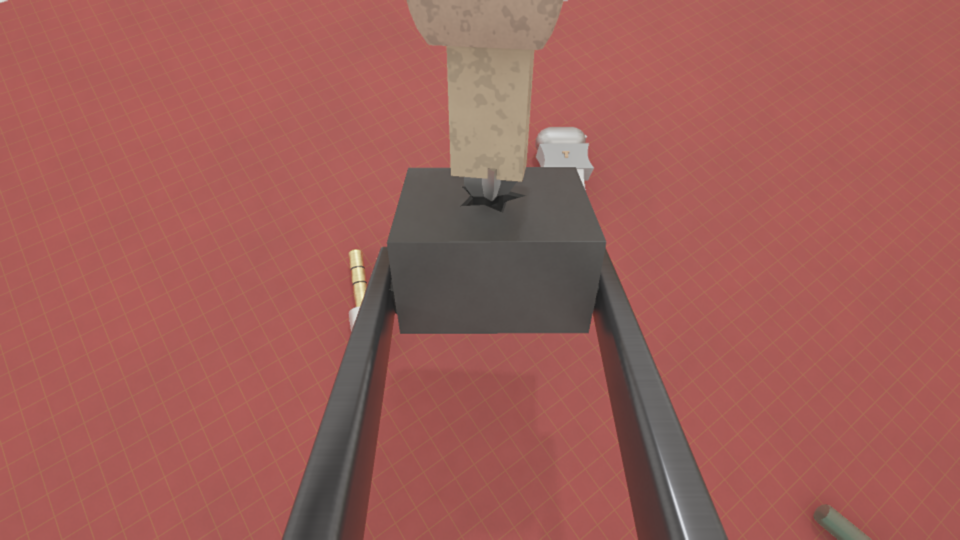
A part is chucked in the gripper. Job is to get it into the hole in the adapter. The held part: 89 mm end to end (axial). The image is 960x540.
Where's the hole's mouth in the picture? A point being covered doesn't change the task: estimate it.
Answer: (490, 195)
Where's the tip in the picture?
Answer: (489, 192)
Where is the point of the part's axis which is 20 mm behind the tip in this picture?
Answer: (490, 122)
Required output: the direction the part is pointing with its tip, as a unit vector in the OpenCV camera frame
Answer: [-0.01, 0.80, 0.60]
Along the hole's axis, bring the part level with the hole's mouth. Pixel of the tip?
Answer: (489, 198)
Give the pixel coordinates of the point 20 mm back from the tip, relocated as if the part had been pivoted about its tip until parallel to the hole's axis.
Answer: (489, 122)
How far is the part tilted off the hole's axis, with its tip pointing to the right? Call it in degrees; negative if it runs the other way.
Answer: -0.4
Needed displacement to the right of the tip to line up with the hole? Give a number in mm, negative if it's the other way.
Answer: 0
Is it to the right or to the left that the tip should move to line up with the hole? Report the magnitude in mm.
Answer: 0 mm
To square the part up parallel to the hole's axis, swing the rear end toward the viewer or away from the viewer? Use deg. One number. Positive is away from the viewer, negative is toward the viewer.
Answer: -0.2
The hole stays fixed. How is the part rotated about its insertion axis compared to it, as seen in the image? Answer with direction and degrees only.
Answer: clockwise 10.7 degrees
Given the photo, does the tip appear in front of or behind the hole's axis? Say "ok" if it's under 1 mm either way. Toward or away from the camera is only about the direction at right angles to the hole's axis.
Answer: In front
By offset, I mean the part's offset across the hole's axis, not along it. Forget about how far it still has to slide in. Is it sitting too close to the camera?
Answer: Yes
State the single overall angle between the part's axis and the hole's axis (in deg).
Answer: 0.4
